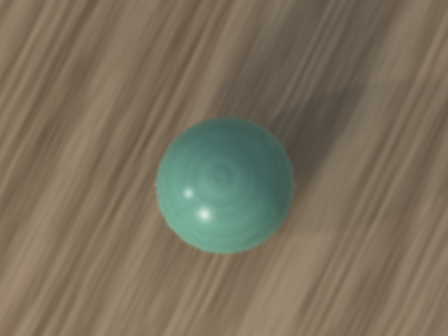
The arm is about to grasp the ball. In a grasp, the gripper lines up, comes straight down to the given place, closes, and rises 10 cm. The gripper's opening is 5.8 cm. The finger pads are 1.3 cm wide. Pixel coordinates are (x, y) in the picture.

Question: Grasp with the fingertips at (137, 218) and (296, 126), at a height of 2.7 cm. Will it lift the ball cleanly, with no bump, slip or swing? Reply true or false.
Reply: true
